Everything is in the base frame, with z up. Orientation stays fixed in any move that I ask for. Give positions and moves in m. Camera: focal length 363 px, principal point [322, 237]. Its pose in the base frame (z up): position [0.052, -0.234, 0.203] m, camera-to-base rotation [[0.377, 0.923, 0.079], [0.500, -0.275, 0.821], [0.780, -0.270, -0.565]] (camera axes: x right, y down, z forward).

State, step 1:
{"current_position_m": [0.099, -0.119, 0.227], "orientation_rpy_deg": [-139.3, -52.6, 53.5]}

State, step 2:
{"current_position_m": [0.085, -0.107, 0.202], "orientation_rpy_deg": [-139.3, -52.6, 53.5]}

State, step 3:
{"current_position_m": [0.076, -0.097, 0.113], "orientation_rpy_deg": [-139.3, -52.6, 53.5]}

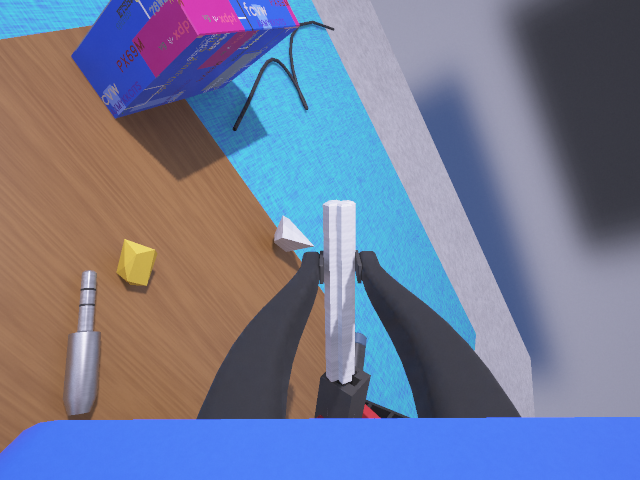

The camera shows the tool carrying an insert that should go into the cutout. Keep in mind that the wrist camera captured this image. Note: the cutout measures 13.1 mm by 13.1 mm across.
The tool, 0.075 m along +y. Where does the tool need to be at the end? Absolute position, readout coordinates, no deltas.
[0.076, -0.022, 0.113]

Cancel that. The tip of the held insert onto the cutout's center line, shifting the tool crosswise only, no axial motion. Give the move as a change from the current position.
[0.001, 0.004, 0.001]
